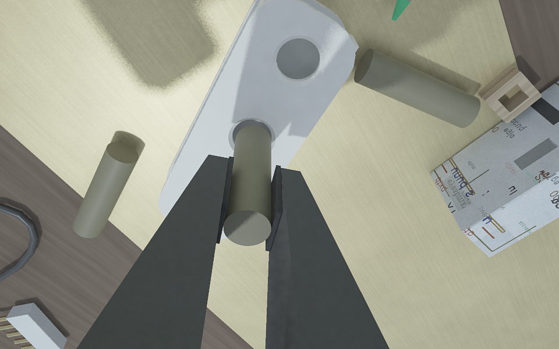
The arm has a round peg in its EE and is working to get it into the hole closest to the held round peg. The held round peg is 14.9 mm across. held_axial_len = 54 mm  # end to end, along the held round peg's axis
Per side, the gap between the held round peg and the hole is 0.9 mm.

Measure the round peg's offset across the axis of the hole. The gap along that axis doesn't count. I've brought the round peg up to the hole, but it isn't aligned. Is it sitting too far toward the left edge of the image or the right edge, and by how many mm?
The right edge, 1 mm
